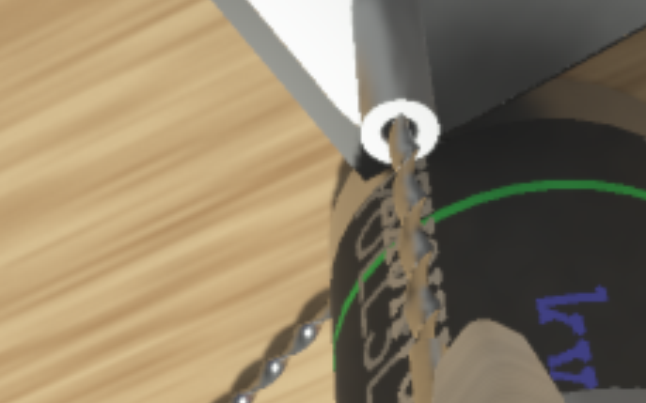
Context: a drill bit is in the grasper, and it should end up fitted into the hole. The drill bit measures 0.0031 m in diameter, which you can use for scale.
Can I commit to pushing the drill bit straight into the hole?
Not yet. Swing the drill bit's back end 4° away from the viewer, pivoting on its leading end. Move the drill bit 3.1 mm away from the viewer. Then guide it straight in.
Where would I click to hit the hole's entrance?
(399, 132)
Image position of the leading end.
(402, 126)
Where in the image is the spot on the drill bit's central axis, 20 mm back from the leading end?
(417, 254)
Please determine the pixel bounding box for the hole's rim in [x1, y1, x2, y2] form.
[383, 118, 416, 145]
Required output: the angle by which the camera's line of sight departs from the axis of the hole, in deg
37°
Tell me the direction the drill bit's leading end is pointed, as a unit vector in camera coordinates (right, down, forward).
[-0.07, -0.45, 0.89]
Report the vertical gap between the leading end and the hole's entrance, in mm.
3.2 mm
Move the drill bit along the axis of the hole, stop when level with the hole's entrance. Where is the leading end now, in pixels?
(399, 106)
